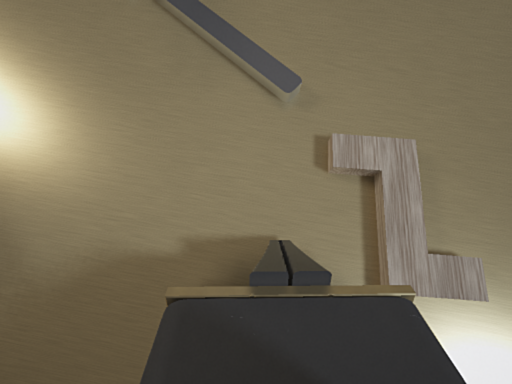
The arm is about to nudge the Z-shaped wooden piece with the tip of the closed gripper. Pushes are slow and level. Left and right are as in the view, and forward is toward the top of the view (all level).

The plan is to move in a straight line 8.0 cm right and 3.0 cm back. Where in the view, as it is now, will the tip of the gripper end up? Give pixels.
(417, 299)

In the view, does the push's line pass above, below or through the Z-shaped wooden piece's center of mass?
Below it

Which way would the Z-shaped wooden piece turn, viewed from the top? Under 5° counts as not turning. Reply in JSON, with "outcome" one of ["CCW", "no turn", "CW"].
{"outcome": "CCW"}

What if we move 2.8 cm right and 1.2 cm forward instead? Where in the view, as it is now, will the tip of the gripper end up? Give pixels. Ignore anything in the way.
(324, 226)
